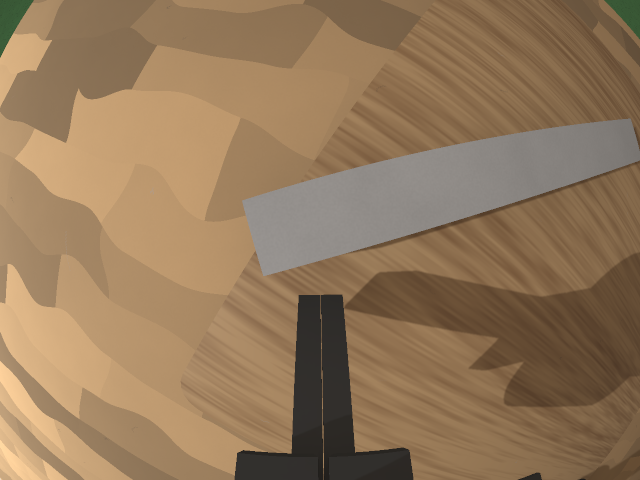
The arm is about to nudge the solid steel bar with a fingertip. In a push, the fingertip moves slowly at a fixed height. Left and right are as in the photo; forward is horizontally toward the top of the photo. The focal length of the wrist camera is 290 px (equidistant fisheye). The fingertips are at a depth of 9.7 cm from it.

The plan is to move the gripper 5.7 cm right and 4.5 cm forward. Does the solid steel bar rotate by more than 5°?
Yes.
